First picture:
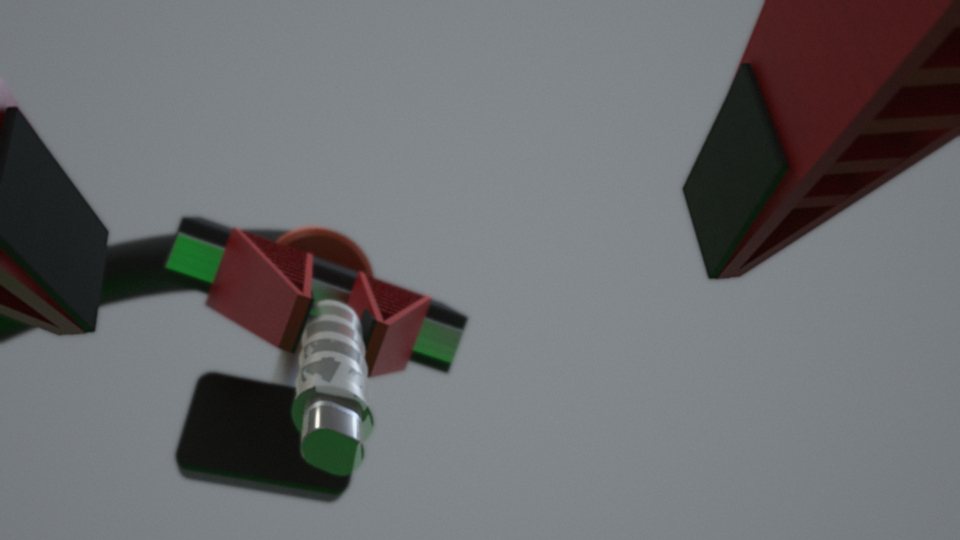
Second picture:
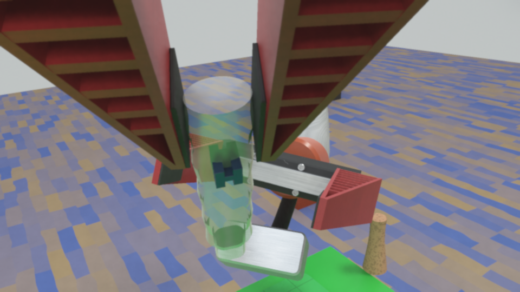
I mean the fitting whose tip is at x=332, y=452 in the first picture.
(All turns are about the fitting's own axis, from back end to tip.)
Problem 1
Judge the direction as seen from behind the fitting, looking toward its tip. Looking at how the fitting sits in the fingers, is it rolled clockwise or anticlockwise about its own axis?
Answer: Anticlockwise
